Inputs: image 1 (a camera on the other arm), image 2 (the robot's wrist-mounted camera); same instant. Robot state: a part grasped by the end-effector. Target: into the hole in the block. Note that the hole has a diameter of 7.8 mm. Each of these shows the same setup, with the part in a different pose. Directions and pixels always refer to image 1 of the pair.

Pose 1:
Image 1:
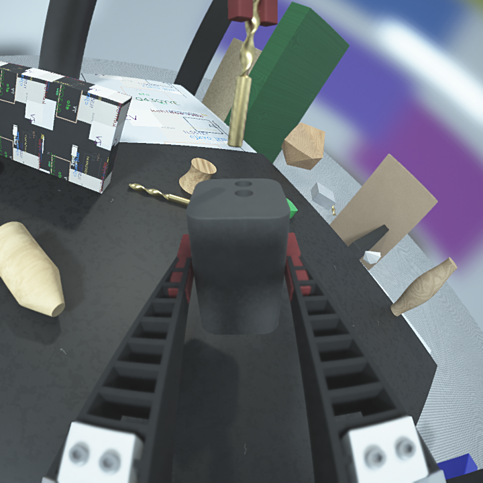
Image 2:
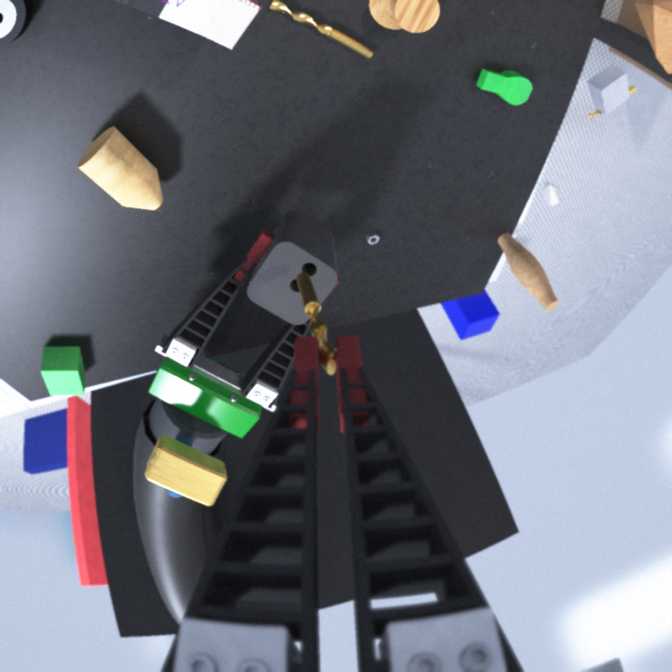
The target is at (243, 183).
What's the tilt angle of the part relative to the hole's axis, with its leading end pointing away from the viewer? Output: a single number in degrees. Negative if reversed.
-5
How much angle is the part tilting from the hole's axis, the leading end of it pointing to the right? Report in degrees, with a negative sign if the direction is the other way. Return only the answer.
-8
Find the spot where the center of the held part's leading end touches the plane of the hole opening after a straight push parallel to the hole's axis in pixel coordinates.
(235, 183)
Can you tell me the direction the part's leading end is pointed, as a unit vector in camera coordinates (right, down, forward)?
[-0.13, 0.88, 0.45]

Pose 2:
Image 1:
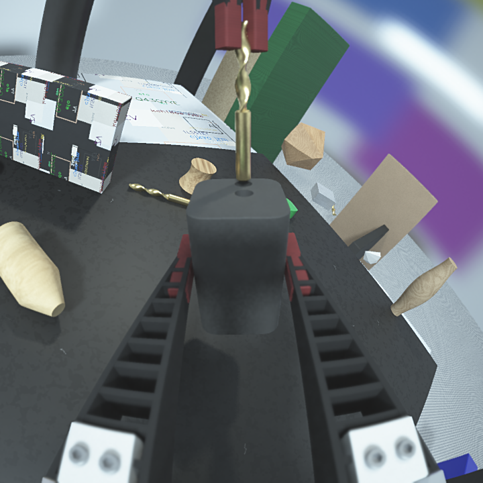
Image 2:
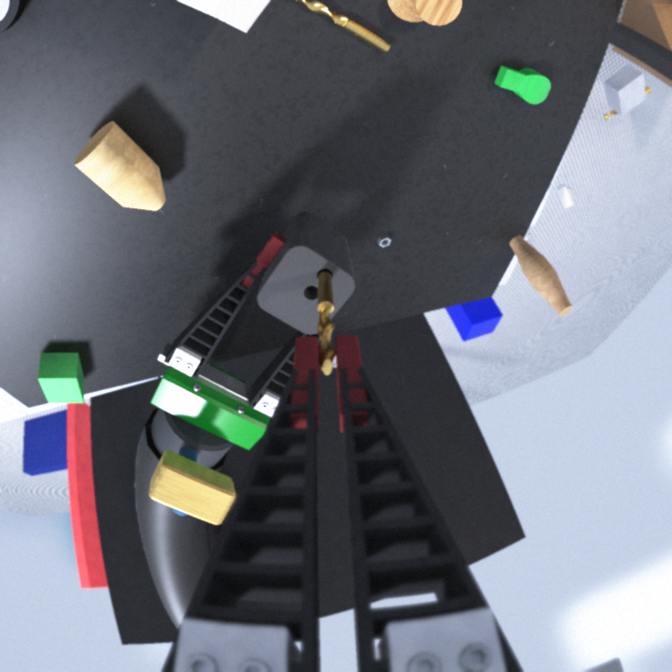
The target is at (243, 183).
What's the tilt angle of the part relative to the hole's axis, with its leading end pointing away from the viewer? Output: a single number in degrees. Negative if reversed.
0
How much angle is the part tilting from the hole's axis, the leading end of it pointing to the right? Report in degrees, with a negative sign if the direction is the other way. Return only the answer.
0
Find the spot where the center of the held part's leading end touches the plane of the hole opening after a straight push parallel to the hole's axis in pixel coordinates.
(243, 183)
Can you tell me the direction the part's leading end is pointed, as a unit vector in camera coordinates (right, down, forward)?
[0.01, 0.84, 0.54]

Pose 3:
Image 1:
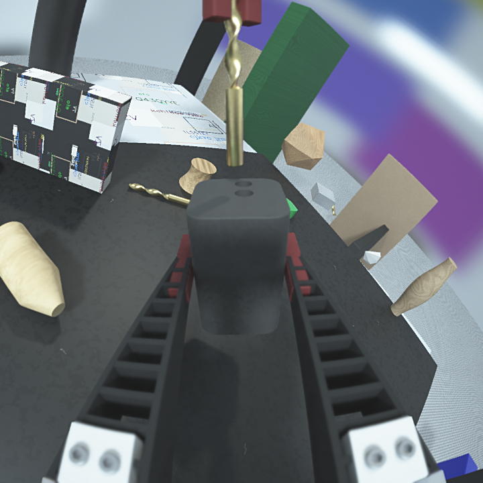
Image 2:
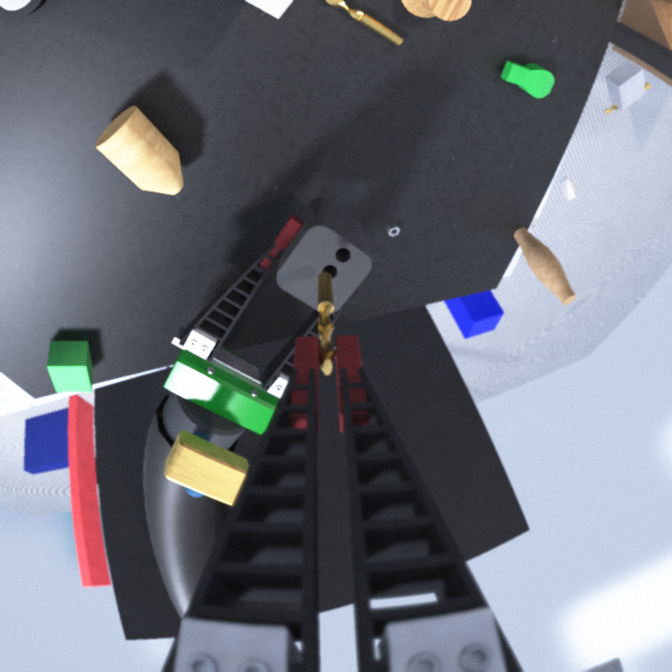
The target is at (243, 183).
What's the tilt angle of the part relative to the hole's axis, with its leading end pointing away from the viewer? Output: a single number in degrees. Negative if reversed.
0
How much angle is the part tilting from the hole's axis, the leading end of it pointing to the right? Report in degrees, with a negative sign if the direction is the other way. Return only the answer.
0
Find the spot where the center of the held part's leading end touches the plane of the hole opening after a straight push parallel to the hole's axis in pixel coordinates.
(235, 192)
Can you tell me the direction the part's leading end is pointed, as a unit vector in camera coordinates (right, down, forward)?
[0.01, 0.84, 0.54]

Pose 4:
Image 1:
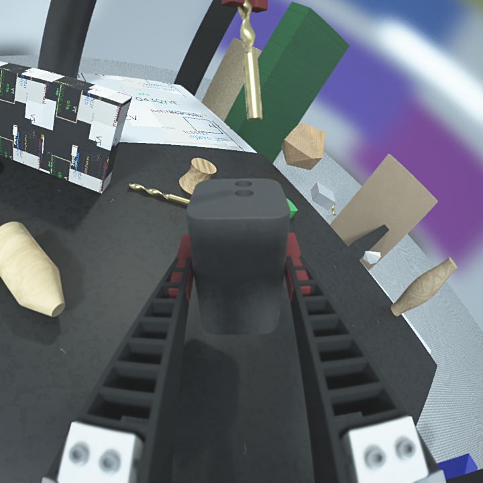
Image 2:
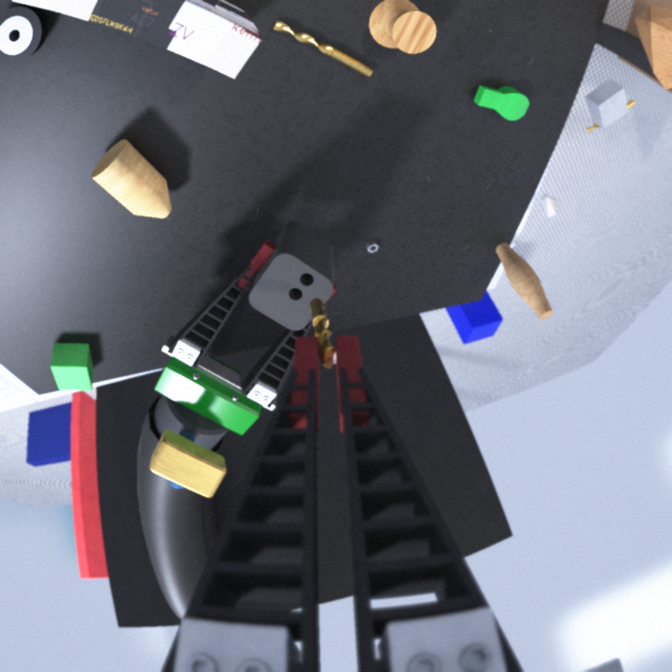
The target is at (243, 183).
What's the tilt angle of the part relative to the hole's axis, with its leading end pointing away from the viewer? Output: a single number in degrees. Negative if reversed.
-14
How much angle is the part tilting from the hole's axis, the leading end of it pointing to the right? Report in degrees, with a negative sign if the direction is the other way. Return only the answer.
4
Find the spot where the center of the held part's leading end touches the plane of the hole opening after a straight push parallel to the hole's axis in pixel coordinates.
(254, 180)
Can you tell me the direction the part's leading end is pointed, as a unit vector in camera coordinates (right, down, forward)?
[0.08, 0.95, 0.31]

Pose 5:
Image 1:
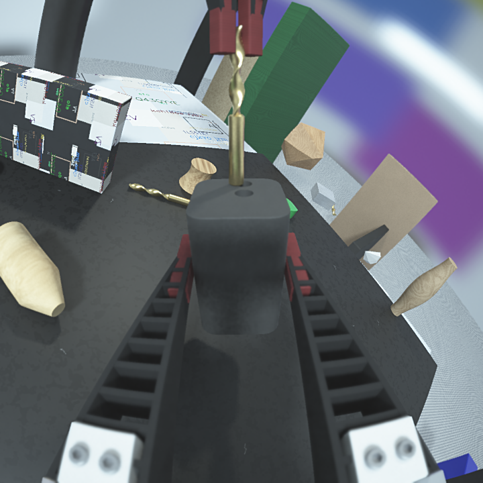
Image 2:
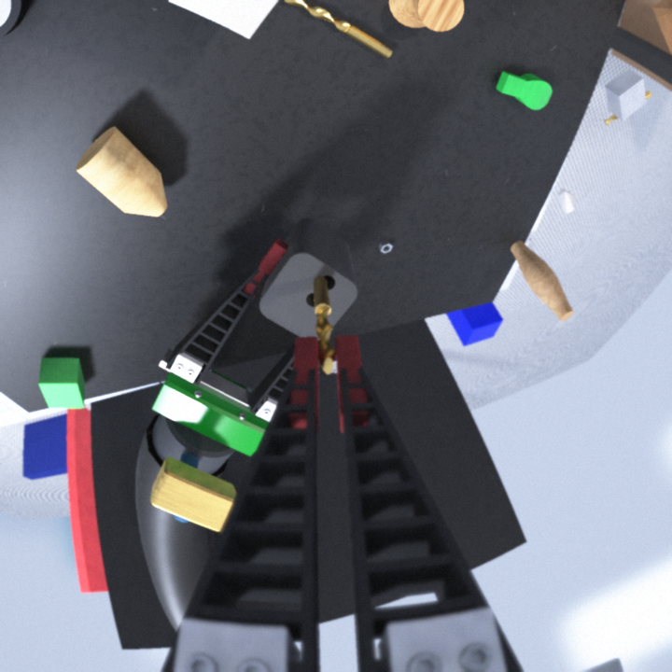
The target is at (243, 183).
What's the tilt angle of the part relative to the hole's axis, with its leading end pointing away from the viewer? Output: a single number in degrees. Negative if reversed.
-3
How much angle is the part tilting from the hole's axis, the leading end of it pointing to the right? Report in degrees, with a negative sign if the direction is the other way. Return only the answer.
-1
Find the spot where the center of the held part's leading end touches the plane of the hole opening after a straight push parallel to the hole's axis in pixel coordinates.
(236, 185)
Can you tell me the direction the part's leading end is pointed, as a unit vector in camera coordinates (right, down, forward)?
[-0.01, 0.87, 0.50]
